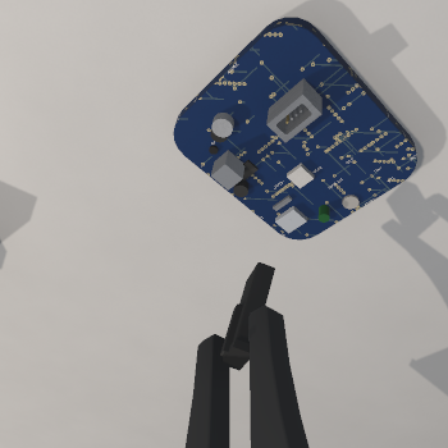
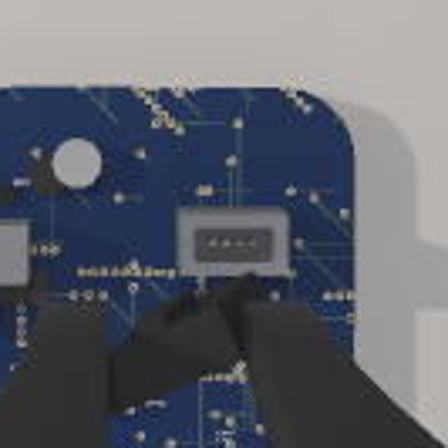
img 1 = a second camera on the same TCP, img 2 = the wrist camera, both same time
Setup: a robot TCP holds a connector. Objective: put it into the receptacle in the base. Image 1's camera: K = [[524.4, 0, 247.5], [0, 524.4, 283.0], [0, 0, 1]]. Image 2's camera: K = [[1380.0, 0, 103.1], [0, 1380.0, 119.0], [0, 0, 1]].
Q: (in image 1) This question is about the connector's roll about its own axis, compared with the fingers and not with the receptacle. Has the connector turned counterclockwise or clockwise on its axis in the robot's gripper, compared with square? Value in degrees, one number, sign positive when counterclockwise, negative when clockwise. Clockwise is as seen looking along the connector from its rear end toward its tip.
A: 26.1
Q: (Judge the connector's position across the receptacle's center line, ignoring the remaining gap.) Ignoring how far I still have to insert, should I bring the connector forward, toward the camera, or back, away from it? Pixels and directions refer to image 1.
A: I should bring it forward.
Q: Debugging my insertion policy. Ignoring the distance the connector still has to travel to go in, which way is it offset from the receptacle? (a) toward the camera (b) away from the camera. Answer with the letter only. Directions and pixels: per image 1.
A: b
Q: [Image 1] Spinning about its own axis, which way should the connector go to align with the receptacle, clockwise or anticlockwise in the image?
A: It should go clockwise.
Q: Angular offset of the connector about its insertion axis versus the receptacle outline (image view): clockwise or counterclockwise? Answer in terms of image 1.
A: counterclockwise
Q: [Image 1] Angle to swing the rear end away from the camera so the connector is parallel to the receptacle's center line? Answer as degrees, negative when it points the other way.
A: -11.3
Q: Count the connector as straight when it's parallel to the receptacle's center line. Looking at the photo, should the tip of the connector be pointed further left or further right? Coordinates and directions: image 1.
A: It should be pointed further left.
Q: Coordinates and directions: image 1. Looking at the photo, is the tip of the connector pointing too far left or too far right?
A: It's pointing too far right.
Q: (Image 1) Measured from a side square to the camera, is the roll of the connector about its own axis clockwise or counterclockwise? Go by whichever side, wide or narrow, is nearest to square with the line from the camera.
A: Clockwise
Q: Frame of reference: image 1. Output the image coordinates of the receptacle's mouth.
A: [293, 119]
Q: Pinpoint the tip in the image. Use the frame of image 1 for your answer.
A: [260, 274]
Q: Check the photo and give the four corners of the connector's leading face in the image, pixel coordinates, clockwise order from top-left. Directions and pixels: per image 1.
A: [258, 260], [275, 267], [262, 286], [246, 280]
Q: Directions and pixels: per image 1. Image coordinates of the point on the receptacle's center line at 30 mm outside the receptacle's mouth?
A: [289, 176]
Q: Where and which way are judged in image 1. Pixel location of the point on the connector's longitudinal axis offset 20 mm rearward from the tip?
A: [240, 346]
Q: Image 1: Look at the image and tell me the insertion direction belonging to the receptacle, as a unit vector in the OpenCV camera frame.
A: [0.10, -0.74, 0.66]
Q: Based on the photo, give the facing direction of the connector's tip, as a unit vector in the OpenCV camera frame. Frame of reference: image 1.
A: [0.25, -0.84, 0.49]
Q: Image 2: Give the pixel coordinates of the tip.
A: [214, 311]
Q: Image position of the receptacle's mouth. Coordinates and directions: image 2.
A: [233, 245]
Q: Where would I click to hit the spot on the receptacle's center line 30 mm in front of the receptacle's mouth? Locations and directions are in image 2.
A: [252, 272]
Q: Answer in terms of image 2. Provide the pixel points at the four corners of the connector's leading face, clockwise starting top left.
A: [156, 312], [253, 269], [273, 310], [175, 353]
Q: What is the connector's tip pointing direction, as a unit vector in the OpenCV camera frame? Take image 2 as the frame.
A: [0.26, -0.05, 0.96]
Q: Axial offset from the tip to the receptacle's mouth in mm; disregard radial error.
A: 64.9 mm
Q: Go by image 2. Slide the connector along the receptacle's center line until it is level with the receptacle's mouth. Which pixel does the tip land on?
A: [186, 239]
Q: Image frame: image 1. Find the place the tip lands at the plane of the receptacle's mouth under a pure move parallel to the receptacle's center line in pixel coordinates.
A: [276, 130]
